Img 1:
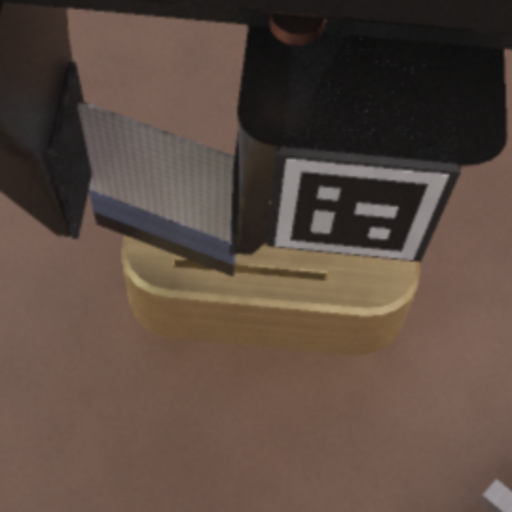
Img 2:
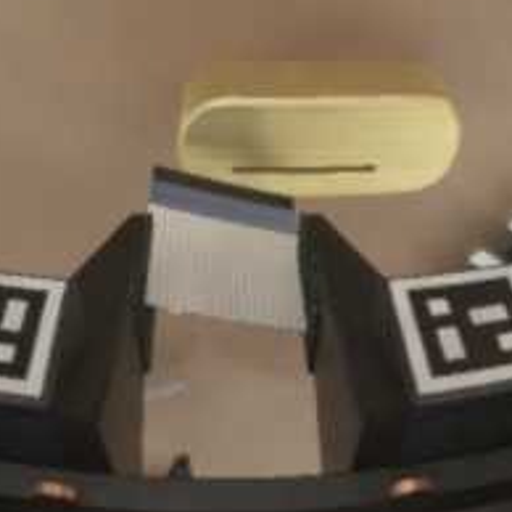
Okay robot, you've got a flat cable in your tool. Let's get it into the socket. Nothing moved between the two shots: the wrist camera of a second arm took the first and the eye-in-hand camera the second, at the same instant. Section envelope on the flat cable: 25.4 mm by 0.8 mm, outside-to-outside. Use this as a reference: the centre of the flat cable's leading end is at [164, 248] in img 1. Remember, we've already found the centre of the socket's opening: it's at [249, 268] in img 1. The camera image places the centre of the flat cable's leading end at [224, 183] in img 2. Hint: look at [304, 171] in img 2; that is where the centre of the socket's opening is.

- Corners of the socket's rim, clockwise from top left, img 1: [174, 258], [326, 272], [326, 279], [173, 265]
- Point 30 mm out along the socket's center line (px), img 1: [256, 148]
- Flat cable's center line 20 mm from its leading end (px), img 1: [157, 176]
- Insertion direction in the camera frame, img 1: [-0.01, 0.46, 0.89]
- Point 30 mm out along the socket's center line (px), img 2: [322, 290]
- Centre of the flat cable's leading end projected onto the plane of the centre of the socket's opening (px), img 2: [224, 171]
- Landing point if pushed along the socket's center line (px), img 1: [166, 260]

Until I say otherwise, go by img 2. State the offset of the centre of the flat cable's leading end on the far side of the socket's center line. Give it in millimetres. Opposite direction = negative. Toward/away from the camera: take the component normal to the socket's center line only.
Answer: -1

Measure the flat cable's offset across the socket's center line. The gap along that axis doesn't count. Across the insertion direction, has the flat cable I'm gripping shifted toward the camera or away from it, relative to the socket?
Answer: It has shifted toward the camera.

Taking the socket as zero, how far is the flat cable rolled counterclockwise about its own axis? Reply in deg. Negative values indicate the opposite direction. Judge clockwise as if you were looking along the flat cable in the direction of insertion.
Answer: -17

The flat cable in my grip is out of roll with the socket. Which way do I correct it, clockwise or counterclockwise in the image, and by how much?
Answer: Counterclockwise, by 17°.

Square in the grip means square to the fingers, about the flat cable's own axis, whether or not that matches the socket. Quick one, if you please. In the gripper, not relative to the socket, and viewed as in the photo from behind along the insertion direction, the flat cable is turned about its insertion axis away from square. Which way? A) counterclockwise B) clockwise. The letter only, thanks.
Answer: B

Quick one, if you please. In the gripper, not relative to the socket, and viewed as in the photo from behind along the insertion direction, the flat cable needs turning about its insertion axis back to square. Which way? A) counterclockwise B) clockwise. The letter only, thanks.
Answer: A

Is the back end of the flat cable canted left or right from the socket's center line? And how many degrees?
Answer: 1° right

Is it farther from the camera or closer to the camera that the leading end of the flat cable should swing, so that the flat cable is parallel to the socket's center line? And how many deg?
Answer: 3° farther

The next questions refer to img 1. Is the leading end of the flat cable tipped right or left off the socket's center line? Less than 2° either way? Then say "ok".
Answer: ok
